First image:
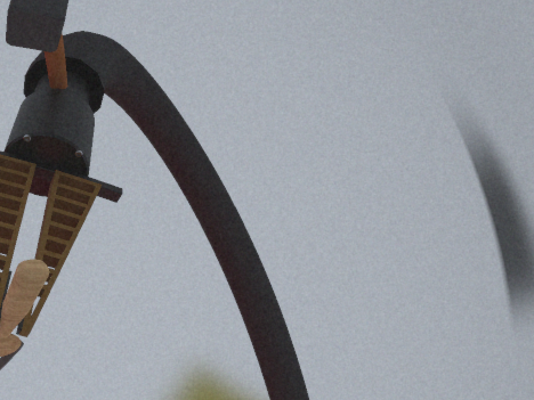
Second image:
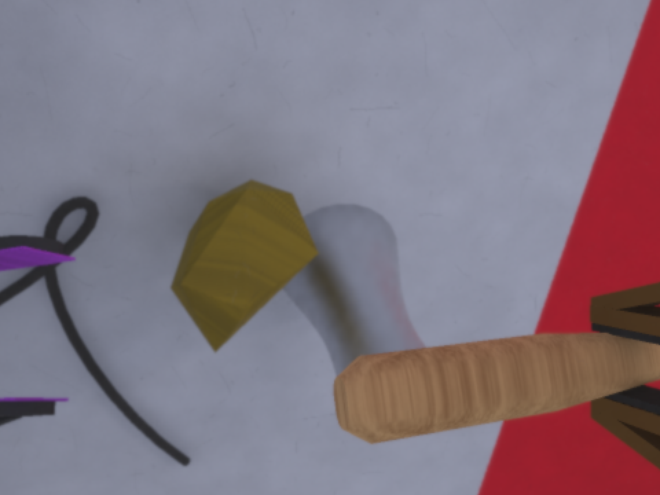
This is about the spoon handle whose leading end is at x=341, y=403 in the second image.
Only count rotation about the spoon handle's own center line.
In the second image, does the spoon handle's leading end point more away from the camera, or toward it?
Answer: toward

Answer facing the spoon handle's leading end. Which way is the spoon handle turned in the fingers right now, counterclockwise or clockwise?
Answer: counterclockwise

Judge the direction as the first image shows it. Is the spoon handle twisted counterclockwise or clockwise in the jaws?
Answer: counterclockwise
